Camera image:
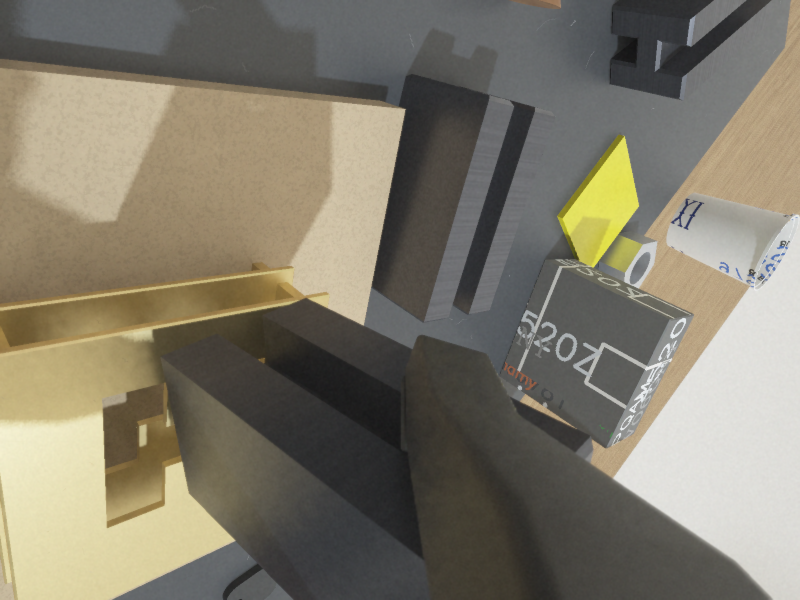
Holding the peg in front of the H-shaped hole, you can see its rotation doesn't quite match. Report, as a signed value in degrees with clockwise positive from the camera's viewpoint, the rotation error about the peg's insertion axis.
-8 degrees
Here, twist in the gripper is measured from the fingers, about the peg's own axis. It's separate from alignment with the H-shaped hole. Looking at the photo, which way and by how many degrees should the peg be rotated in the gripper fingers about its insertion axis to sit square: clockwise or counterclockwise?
clockwise, 17°
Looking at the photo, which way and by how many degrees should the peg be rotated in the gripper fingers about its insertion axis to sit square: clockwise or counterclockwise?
clockwise, 17°
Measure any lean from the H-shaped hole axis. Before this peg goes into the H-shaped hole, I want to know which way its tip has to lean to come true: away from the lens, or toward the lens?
Toward the lens
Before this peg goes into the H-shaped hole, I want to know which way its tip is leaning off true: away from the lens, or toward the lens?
Away from the lens
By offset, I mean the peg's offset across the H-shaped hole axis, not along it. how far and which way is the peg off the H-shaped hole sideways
15.7 mm right
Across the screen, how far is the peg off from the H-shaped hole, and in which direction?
15.7 mm to the right
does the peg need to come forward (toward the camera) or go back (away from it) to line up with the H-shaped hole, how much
back, 7.4 mm
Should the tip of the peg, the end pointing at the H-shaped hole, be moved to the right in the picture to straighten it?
Yes
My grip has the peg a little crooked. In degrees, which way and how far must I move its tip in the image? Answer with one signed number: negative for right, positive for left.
-8°
